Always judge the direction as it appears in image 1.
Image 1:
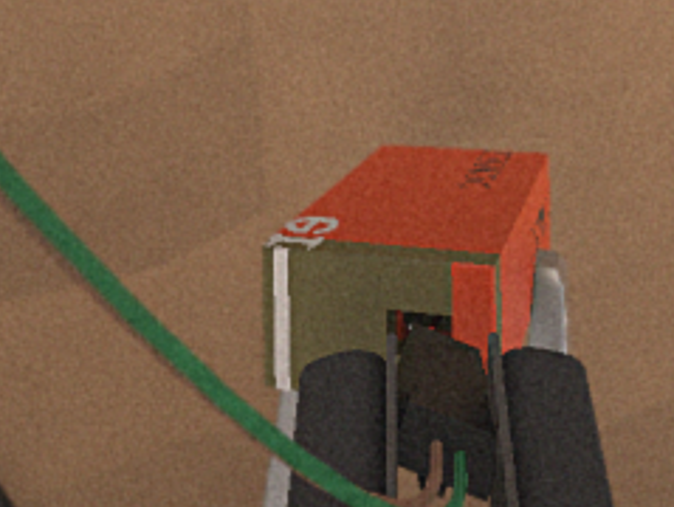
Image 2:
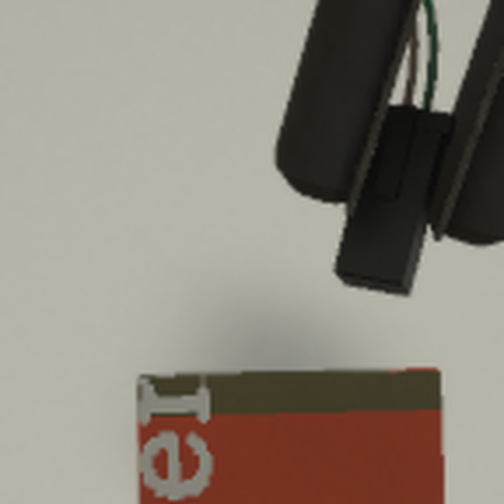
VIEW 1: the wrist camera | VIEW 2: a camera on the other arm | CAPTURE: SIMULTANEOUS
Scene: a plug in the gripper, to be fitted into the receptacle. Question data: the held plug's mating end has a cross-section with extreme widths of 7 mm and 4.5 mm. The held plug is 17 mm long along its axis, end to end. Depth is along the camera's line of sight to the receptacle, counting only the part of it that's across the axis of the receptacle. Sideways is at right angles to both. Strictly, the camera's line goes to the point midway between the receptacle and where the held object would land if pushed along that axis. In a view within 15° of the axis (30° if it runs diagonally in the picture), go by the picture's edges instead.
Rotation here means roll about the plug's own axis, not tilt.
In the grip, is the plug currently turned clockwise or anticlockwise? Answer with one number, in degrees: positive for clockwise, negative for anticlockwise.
23
